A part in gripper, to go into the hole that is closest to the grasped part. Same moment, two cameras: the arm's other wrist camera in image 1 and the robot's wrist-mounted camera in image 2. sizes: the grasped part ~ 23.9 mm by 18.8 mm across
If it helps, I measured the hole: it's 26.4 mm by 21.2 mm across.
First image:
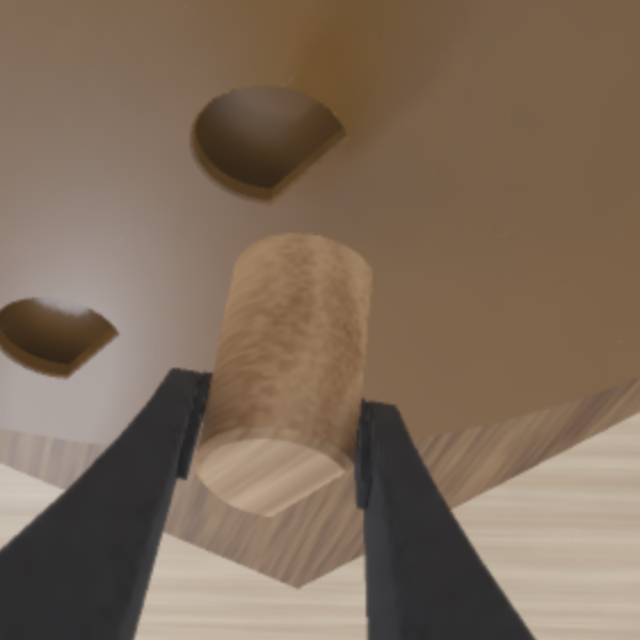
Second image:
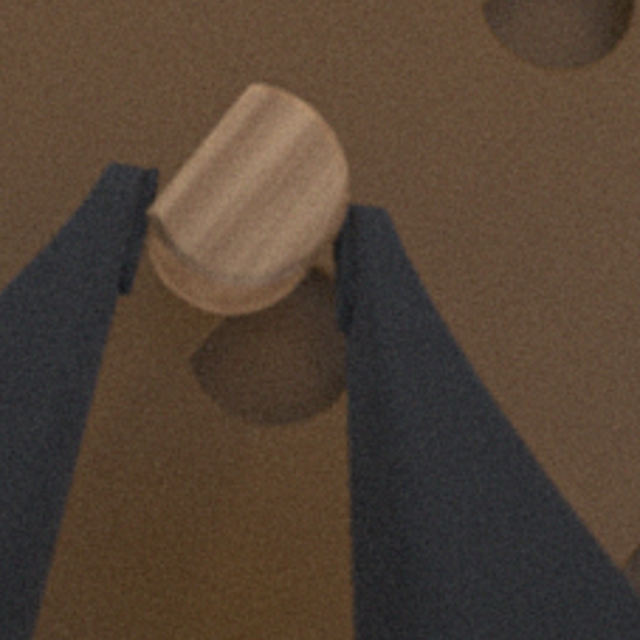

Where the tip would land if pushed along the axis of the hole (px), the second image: (230, 245)
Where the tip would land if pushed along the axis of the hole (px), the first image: (311, 208)
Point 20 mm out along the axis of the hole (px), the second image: (280, 329)

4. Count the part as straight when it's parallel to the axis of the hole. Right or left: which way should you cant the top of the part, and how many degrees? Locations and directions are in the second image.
Left, 2.4 degrees

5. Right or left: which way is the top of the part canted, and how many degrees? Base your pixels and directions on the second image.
Right, 2.4 degrees
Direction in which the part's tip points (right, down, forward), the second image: [-0.09, 0.32, 0.94]

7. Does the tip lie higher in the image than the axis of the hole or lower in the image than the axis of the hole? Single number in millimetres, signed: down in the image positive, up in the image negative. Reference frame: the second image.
-14

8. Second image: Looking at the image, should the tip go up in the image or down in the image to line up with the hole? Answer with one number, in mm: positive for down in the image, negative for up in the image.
14
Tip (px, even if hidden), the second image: (230, 231)

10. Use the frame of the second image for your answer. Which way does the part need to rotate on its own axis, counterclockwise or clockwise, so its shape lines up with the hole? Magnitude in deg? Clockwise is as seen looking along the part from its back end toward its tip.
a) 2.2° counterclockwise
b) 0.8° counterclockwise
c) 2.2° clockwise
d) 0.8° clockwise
c
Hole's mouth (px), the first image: (270, 147)

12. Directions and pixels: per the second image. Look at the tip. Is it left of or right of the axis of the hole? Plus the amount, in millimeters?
7 mm left

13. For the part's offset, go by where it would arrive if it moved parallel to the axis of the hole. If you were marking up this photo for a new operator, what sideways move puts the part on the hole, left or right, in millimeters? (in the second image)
Right, 7 mm
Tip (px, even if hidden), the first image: (305, 276)
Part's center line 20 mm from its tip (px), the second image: (238, 208)
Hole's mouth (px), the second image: (274, 339)
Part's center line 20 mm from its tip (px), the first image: (290, 374)
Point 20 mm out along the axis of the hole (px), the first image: (258, 234)
